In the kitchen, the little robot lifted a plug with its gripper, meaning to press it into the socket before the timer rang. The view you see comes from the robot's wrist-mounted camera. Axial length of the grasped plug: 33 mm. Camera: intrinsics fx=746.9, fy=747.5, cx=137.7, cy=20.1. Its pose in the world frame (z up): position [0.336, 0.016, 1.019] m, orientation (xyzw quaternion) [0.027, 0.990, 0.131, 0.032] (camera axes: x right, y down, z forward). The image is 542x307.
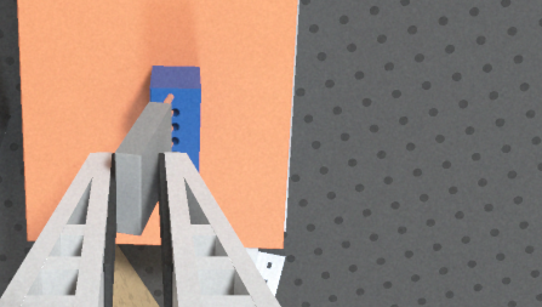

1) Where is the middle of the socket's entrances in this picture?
[174, 134]
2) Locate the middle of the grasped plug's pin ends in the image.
[170, 120]
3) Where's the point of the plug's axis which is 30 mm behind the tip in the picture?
[131, 187]
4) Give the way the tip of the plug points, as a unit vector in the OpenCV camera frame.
[0.26, -0.26, 0.93]
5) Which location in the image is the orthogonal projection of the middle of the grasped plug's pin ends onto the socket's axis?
[174, 158]
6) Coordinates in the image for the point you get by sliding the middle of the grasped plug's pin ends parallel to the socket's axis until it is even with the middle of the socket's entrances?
[171, 98]
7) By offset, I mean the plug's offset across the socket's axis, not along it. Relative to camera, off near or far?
Near
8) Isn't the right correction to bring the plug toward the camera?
No
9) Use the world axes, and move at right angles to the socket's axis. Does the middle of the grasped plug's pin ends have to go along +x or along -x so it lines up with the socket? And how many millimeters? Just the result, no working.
-x, 0.4 mm
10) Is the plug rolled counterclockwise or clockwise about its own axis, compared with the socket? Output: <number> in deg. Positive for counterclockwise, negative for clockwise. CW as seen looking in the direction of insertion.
0
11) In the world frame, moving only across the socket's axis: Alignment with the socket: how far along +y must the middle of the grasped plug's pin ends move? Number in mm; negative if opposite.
8.7
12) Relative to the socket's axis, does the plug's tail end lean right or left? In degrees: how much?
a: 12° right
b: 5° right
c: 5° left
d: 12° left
d
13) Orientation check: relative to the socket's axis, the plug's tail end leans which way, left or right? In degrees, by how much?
Left, 12°
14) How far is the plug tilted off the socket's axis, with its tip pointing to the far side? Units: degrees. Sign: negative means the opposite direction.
-1
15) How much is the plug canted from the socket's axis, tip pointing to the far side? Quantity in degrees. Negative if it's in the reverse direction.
-1
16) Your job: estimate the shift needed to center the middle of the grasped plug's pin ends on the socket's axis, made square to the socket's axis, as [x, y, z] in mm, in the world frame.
[-0.4, 8.7, 0.0]
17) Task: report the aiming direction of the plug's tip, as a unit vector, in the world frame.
[-0.20, 0.01, -0.98]
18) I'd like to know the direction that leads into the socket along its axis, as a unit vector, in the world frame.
[0.00, 0.00, -1.00]
